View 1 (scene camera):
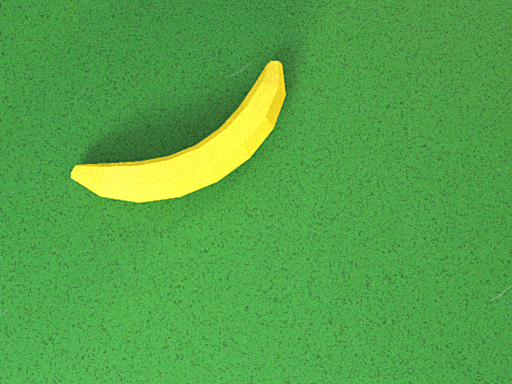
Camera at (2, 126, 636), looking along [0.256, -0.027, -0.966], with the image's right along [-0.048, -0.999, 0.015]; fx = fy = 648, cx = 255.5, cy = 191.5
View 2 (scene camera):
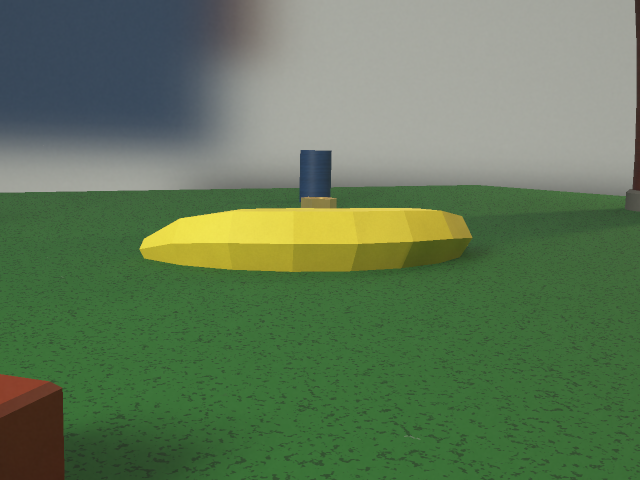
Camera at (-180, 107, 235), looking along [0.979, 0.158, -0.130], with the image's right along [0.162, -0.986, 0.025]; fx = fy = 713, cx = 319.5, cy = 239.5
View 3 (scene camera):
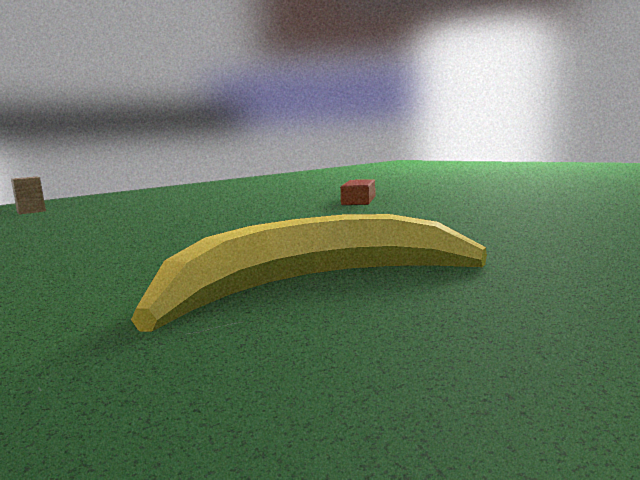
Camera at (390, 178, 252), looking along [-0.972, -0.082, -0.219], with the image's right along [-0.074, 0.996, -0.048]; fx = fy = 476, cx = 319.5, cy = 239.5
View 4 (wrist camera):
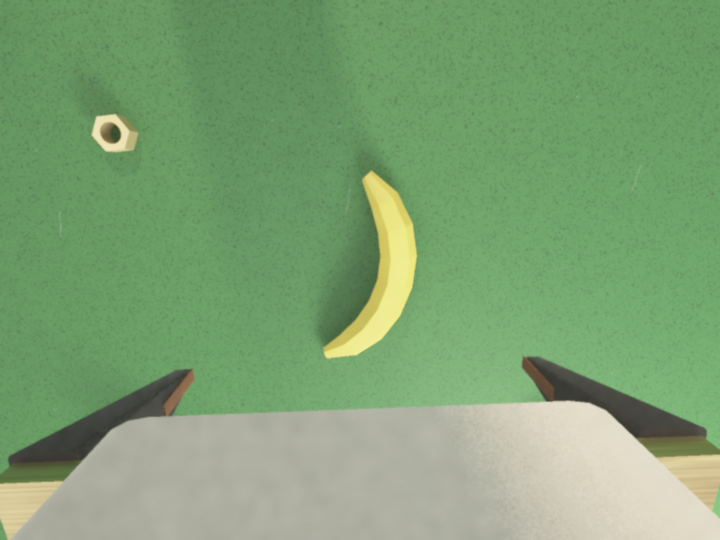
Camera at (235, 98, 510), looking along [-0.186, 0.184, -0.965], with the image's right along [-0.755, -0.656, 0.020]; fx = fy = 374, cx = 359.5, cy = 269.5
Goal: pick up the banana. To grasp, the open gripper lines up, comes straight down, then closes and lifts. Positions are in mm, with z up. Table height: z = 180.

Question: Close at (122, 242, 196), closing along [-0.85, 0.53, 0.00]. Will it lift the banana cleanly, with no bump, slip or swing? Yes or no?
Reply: No
